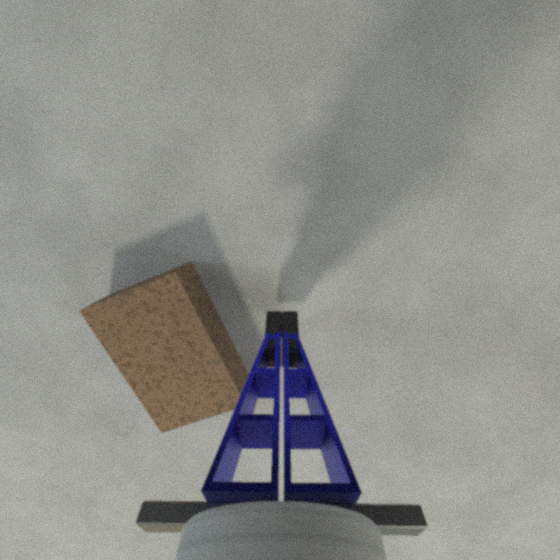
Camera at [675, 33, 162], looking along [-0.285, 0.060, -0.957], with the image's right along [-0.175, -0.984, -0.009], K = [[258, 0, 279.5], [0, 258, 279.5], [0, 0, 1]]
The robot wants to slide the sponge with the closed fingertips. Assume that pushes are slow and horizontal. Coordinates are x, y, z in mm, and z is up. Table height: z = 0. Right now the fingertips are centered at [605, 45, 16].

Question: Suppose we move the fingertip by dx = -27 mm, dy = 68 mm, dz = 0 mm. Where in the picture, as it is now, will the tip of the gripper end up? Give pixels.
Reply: [189, 373]

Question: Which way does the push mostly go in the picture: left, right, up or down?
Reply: left

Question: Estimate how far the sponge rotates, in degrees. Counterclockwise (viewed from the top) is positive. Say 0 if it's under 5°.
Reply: -36

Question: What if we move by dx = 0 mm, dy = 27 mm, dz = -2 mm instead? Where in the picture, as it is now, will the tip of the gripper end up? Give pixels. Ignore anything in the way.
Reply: [240, 326]

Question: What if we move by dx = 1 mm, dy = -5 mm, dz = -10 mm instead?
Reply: [289, 312]

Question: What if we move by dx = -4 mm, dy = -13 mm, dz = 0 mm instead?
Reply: [302, 323]

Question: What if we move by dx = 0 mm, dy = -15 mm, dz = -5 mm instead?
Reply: [304, 313]
